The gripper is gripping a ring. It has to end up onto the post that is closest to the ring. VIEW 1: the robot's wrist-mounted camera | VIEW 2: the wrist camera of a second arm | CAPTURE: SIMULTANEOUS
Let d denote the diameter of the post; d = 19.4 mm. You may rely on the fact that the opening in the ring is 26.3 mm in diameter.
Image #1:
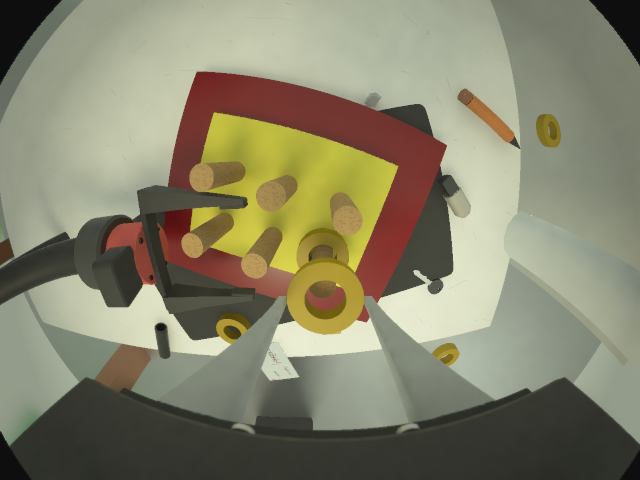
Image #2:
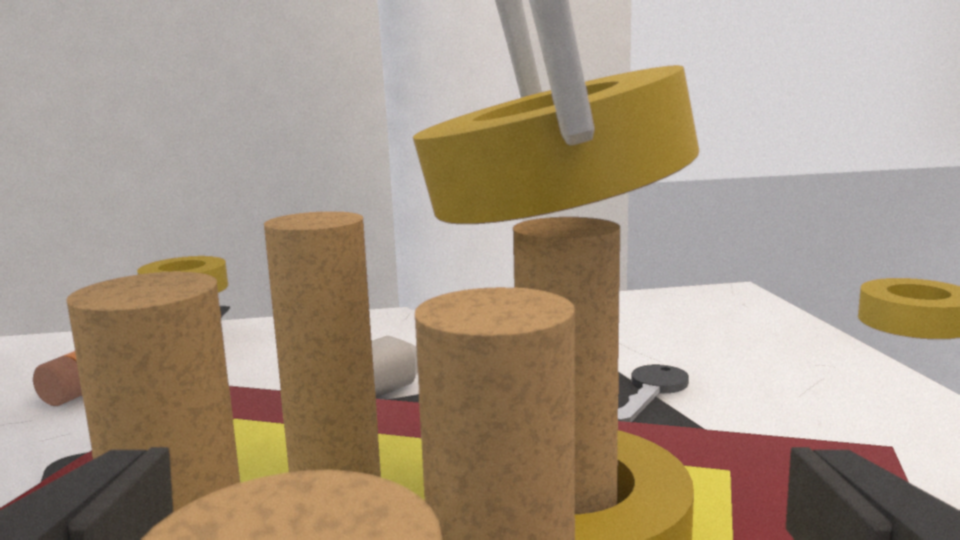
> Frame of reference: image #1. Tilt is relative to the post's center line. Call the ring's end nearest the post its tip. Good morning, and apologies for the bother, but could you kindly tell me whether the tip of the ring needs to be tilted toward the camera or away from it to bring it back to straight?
Toward
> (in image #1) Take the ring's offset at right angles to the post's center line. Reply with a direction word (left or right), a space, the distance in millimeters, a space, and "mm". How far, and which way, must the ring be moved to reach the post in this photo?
left 2 mm
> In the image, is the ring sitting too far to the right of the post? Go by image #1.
Yes
